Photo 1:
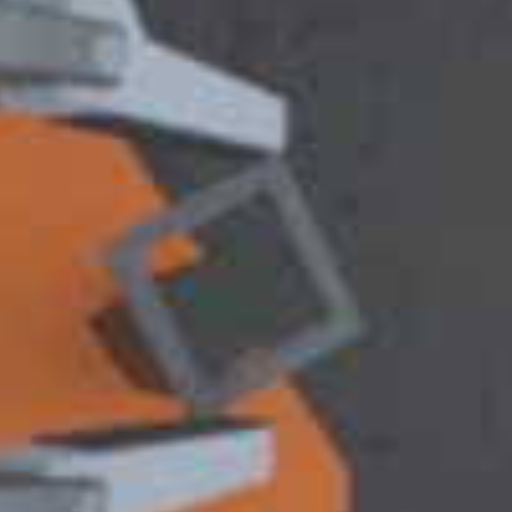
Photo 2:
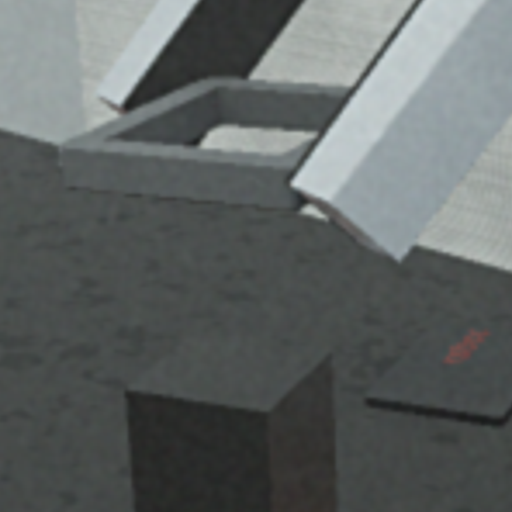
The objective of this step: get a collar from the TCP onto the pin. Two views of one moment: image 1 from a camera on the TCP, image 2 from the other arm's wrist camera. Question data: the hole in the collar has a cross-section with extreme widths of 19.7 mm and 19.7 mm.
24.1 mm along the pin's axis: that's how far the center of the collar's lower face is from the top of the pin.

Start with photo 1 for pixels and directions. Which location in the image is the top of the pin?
(197, 329)
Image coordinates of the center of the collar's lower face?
(230, 287)
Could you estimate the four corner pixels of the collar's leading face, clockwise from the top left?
(98, 245), (270, 155), (355, 327), (191, 422)
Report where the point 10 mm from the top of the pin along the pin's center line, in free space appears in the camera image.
(212, 328)
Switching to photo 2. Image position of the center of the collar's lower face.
(251, 159)
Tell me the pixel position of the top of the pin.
(230, 369)
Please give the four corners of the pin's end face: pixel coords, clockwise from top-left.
(124, 389), (197, 330), (332, 350), (267, 412)
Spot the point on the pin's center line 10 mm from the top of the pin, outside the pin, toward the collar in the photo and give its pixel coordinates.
(225, 279)
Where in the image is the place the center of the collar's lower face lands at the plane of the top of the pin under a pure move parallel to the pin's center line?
(262, 385)
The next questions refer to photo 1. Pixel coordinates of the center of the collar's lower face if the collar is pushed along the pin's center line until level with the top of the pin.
(192, 294)
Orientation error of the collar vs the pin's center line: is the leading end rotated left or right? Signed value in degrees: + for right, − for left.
-2
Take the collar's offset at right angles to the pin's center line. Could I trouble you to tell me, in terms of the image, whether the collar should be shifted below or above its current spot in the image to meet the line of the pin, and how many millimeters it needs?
Below, 5 mm
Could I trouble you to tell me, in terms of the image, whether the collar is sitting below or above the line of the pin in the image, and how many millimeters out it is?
Above, 5 mm
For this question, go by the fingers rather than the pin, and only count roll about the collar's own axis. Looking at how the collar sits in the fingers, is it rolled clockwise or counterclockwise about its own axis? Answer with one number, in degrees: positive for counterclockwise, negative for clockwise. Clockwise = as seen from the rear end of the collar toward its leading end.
+30
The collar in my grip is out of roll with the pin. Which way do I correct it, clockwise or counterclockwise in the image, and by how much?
Counterclockwise, by 6°.
